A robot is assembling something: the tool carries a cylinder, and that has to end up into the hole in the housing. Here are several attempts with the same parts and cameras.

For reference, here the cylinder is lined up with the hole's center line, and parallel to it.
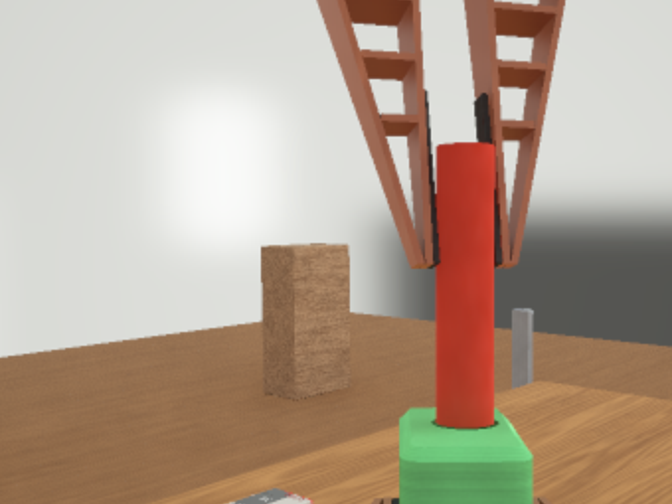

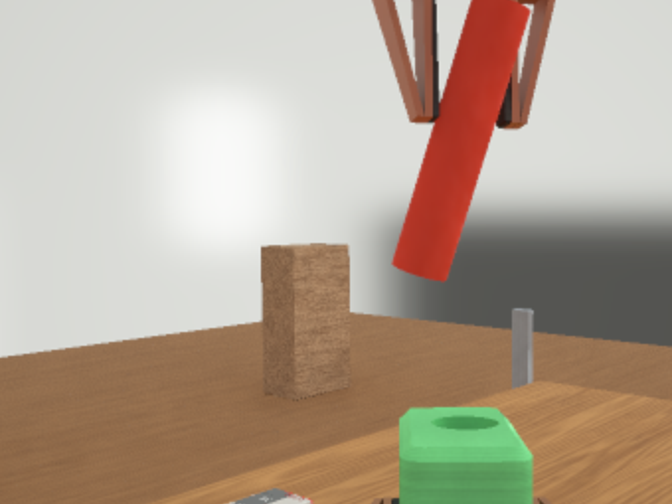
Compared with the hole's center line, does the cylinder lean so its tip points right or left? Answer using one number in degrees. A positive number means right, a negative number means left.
-17
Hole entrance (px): [465, 422]
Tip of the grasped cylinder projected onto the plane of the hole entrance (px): [419, 418]
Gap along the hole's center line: 0.030 m

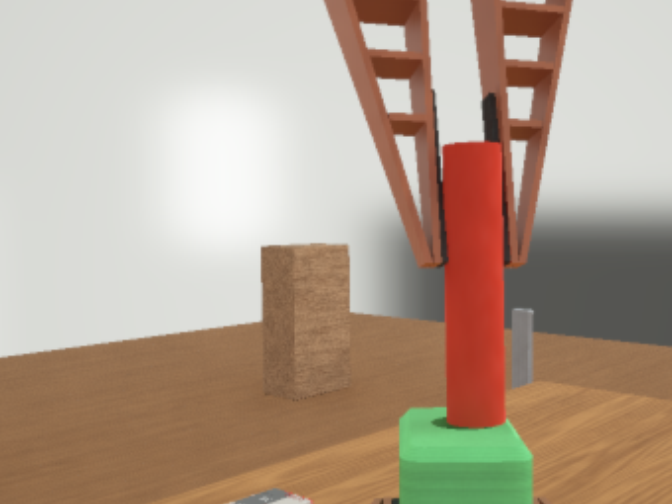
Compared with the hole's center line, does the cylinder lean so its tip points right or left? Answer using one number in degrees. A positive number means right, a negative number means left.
1
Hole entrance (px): [465, 422]
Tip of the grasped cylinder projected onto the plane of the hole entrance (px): [476, 422]
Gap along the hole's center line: 0.000 m

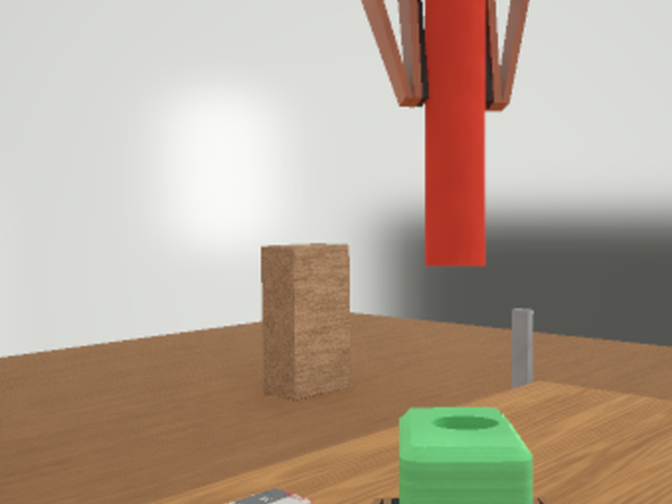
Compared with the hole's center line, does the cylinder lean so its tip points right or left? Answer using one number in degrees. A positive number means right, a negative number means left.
0
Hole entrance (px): [465, 422]
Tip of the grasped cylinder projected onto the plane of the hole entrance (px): [454, 426]
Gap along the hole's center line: 0.032 m

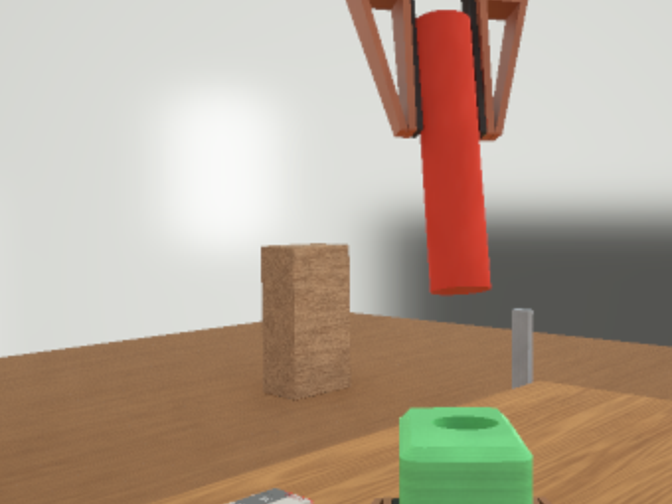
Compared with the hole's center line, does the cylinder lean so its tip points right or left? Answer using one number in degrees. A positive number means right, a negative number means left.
4
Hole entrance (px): [465, 422]
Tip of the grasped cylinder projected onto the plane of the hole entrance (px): [460, 428]
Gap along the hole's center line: 0.027 m
